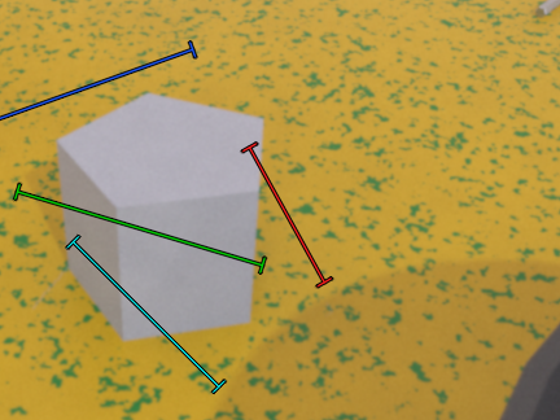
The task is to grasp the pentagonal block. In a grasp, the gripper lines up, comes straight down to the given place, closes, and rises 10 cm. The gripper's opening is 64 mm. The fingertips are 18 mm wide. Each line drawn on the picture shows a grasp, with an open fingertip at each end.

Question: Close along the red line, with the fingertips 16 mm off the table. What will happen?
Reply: It slips out as the fingers close.
